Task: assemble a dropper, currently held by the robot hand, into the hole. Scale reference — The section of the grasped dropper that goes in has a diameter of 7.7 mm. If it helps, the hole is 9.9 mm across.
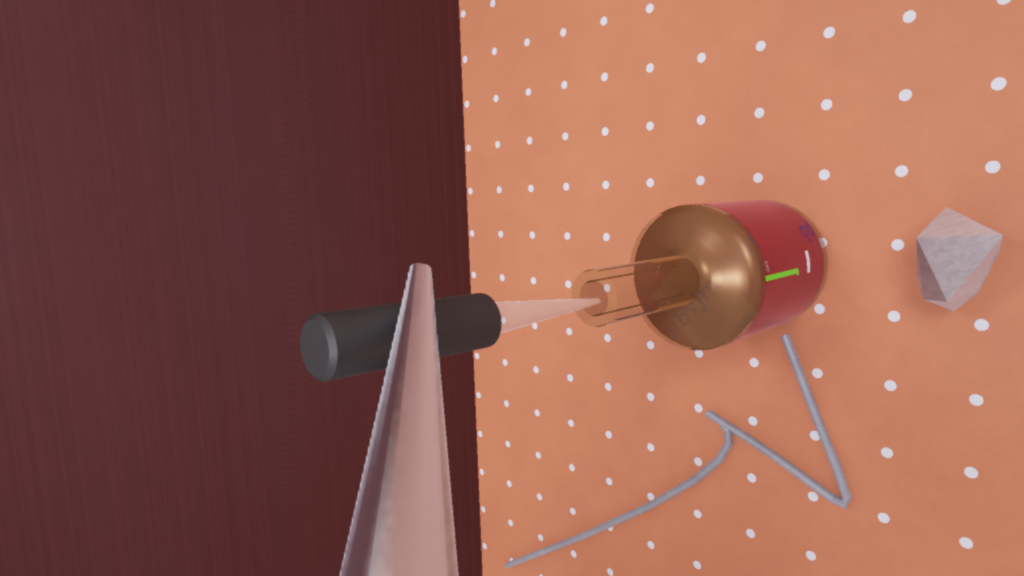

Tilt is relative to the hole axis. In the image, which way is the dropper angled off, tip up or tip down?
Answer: Tip down
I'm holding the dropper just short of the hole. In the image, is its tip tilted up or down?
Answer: Down
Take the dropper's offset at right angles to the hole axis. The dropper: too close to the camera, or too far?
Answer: Too close
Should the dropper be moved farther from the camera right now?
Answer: Yes
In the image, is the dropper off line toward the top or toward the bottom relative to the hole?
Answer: Toward the bottom
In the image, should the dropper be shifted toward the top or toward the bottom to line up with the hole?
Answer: Toward the top
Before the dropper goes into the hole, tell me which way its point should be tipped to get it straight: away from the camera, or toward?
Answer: Toward
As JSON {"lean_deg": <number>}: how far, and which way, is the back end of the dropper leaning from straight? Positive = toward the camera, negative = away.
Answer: {"lean_deg": 2}
